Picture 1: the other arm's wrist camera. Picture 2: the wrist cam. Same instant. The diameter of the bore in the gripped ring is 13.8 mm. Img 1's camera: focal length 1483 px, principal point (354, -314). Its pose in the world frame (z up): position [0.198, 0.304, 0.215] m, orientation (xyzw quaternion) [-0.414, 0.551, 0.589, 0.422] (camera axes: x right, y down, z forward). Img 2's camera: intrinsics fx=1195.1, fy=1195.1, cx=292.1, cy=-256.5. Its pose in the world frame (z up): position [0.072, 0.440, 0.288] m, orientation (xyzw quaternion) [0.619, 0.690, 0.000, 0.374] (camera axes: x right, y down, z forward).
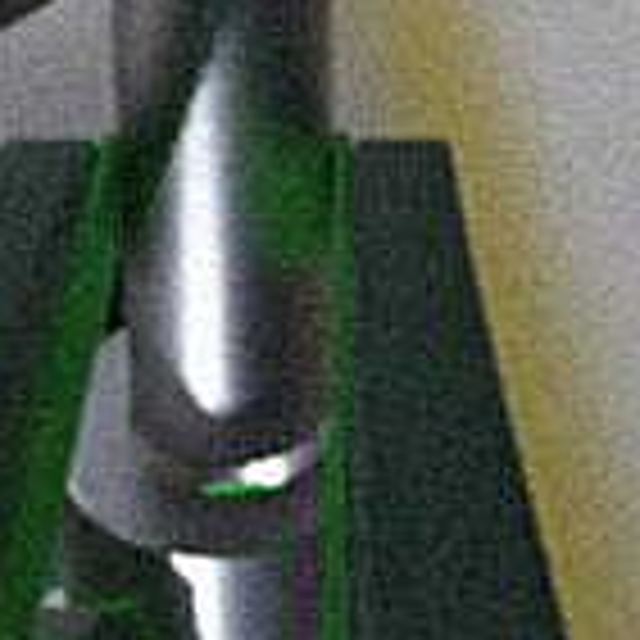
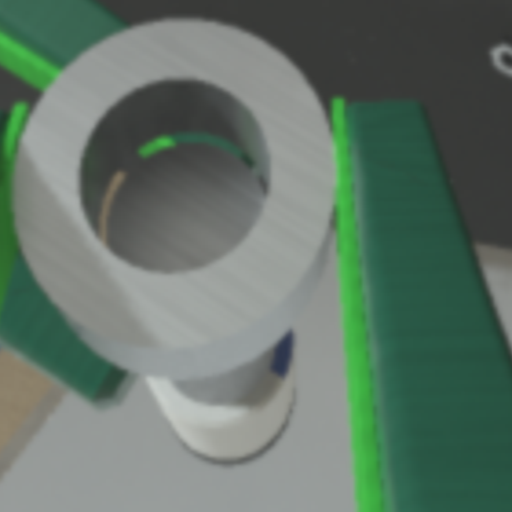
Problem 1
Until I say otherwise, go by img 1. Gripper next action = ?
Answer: It's lined up and straight, so guide it straight on.
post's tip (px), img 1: (233, 389)
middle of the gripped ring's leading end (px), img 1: (234, 409)
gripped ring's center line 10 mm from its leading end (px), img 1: (237, 533)
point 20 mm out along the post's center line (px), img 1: (239, 634)
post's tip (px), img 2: (187, 223)
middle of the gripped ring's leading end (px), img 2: (187, 218)
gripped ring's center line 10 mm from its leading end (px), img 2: (177, 180)
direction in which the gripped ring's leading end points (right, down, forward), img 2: [0.00, 0.60, 0.80]
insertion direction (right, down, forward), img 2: [0.00, 0.60, 0.80]
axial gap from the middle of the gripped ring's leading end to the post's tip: 2 mm
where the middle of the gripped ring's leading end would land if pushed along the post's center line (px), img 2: (188, 224)
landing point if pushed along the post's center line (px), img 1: (233, 388)
